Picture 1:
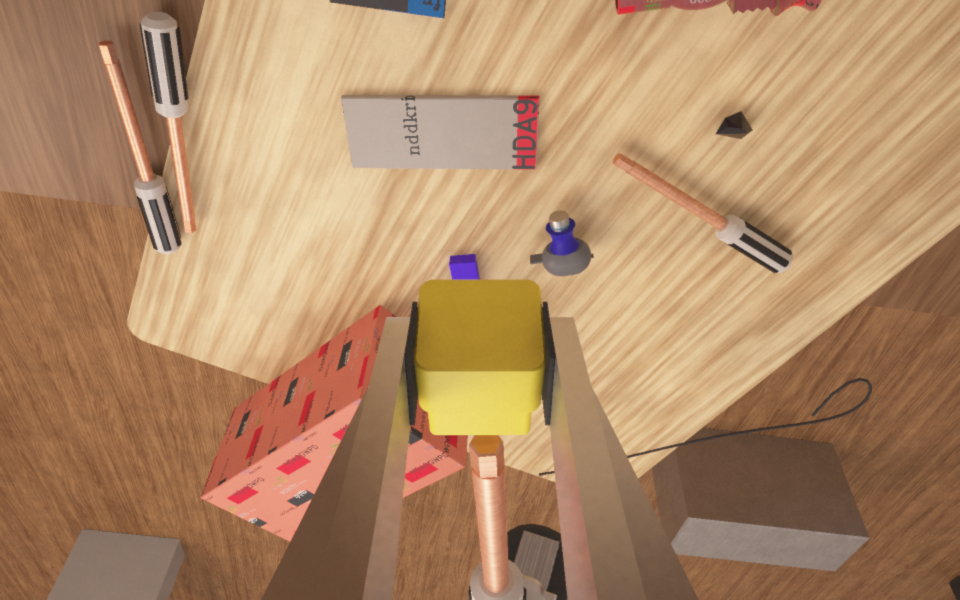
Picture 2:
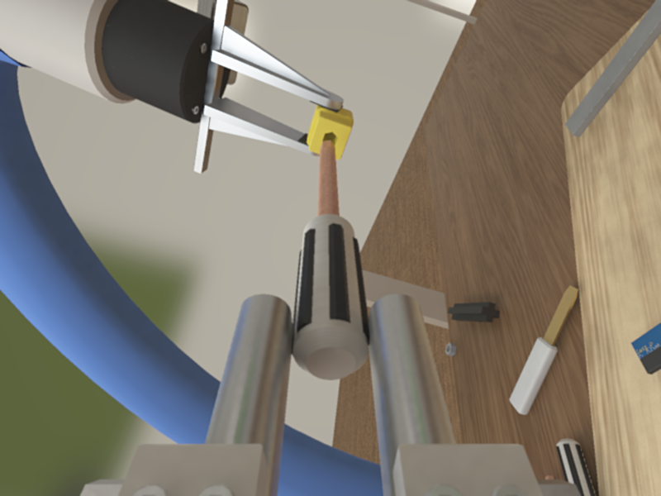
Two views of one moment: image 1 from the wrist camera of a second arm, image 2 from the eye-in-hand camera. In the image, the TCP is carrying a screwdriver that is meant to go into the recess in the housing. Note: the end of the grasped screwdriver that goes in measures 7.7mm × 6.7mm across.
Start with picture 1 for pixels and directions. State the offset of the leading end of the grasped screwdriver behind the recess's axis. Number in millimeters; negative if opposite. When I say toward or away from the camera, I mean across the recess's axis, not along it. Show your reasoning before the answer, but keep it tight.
Picture 1: tip at [486, 442], recess at [479, 396]
Picture 2: tip at [327, 146], recess at [330, 139]
Let g be the gap along the axis, d the offset away from picture 1's camera, and s the offset to the right in picture 1
s ≈ 1.4 mm
In picture 1 it looks 10.1 mm out along the axis: 0.56 g - 0.83 d + 0.01 s = 10.1
In picture 2 it looks -1.3 mm across the axis (right is positive): 0.95 d + 0.31 s = -1.3
Solving: g = 15.3 mm, d = -1.8 mm
Answer: -1.8
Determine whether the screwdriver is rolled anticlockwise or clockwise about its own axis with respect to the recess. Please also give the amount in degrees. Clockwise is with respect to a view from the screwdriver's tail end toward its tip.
clockwise, 4°
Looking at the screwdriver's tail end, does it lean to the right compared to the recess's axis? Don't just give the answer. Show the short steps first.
Tip at [486, 442]
50 mm back along its center line: [493, 536]
If it were straight, that would be at [484, 535]
The difference has a component of 8.3 px to the right
At about 3.63 px/mm, that's 8.3 / 3.63 = 2.3 mm
Its tail end leans asin(2.3 / 50) = 3° that way, so its tip points to the left
Answer: yes
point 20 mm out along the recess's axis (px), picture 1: [479, 445]
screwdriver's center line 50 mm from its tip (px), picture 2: [328, 189]
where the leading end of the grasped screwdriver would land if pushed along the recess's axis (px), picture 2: [327, 135]
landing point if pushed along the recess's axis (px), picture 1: [486, 403]
